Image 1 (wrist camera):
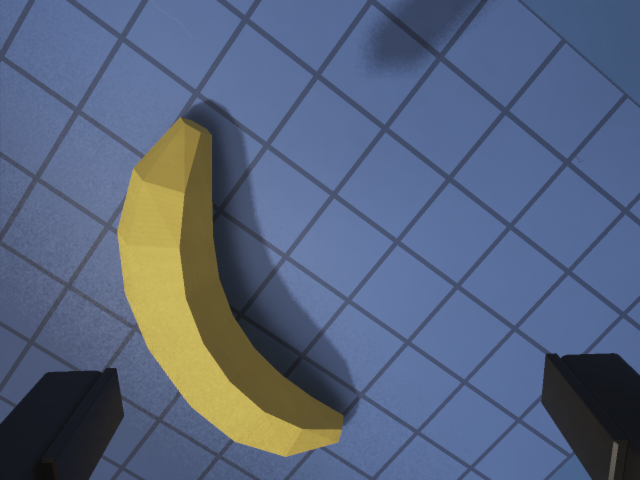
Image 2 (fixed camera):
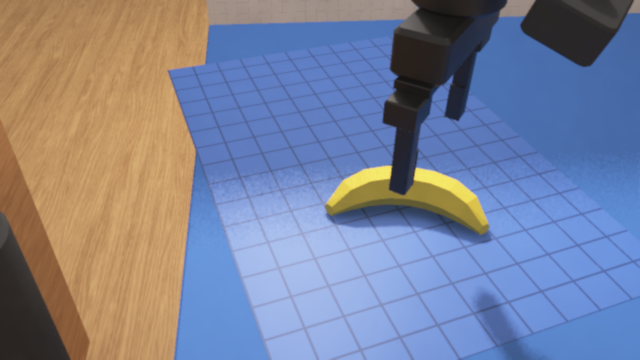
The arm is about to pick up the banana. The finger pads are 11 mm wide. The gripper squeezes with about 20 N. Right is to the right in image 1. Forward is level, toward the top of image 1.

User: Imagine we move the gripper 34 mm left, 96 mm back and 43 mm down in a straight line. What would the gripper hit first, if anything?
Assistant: Nothing
